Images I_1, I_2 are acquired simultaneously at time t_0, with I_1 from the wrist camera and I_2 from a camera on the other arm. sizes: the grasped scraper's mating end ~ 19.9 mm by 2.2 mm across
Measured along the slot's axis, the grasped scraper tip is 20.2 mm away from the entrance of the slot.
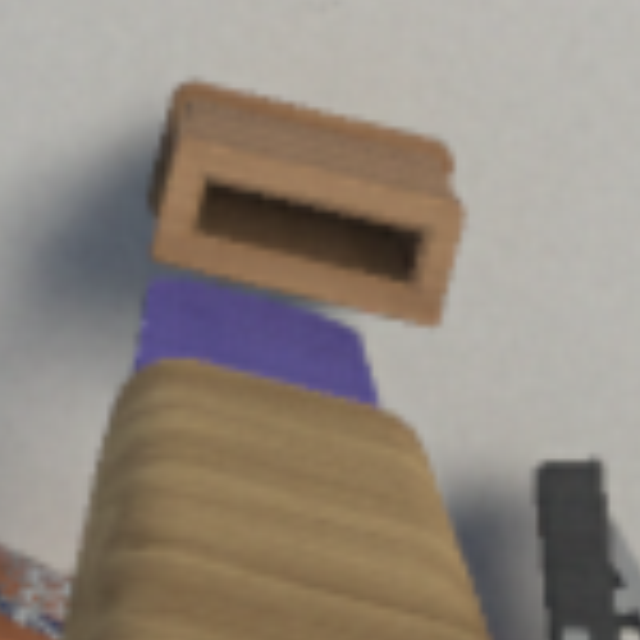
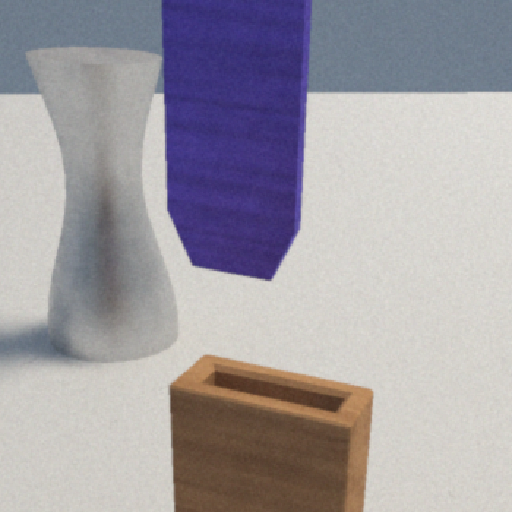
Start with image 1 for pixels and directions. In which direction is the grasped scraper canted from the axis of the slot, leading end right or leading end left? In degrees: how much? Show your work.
Leading end at [251, 301]
50 mm back along its center line: [258, 410]
If it were straight, that would be at [251, 414]
The difference has a component of 7.0 px right
At about 13.09 px/mm, that's 7.0 / 13.09 = 0.5 mm
Its back end leans asin(0.5 / 50) = 1° that way, so its leading end points left
=> 1° left
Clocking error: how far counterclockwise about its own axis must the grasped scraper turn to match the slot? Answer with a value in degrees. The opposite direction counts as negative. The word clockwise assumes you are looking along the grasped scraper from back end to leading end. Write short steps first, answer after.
Across its leading end, its midline runs from [188, 284] to [315, 317]
Matched to the slot, that would run from [187, 285] to [315, 316]
So it's rolled about 1° clockwise
=> 1
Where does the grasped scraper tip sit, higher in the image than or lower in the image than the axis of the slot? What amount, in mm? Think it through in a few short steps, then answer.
Leading end at [251, 301], slot at [307, 233]
Gap along the axis ≈ 20.2 mm
Pushed straight in, it lands at [251, 267]
Its miss has a component of 33.5 px down in the image
Scale that way ≈ 9.73 px/mm
Offset = 33.5 / 9.73 = 3.4 mm
=> 3.4 mm lower
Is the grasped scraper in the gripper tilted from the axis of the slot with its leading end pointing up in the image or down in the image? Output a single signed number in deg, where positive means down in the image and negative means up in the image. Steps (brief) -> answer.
Leading end at [251, 301]
50 mm back along its center line: [258, 410]
If it were straight, that would be at [251, 414]
The difference has a component of 3.5 px up in the image
At about 13.12 px/mm, that's 3.5 / 13.12 = 0.3 mm
Its back end leans asin(0.3 / 50) = 0° that way
=> 0
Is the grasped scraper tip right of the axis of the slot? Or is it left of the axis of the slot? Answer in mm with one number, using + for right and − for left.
-5.8
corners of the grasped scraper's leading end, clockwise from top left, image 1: [189, 278], [316, 311], [313, 323], [186, 290]
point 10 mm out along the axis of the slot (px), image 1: [309, 248]
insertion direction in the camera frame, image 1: [0.00, 0.01, 1.00]
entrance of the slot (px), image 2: [272, 386]
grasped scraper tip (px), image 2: [232, 272]
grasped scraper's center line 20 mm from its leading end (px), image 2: [233, 132]
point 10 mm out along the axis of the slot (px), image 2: [273, 330]
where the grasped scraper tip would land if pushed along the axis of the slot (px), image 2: [232, 393]
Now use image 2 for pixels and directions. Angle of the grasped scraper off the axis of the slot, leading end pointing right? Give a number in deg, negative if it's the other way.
-1
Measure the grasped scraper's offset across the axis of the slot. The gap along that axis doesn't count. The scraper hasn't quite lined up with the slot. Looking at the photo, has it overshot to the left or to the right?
It has overshot to the left.
